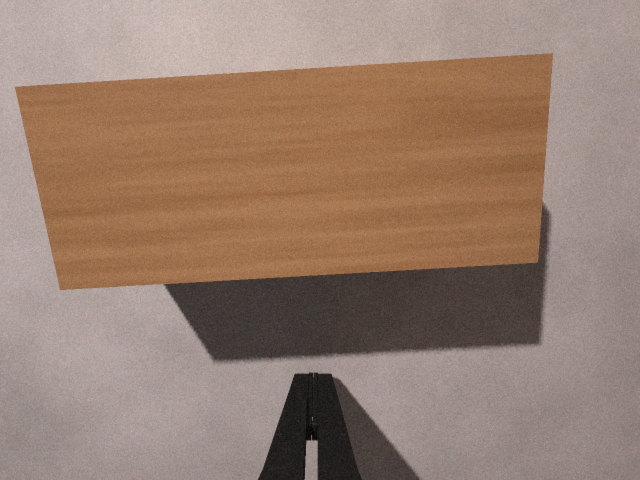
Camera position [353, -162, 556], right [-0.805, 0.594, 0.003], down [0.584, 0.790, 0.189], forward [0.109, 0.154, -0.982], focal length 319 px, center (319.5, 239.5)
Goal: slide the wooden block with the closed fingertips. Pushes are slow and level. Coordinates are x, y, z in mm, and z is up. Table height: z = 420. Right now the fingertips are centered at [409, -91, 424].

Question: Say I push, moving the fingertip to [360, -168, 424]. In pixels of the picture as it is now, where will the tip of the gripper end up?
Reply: [296, 177]

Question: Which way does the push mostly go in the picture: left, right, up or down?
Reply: up

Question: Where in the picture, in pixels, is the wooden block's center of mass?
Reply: [296, 179]

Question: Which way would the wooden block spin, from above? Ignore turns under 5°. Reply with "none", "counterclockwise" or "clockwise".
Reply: none
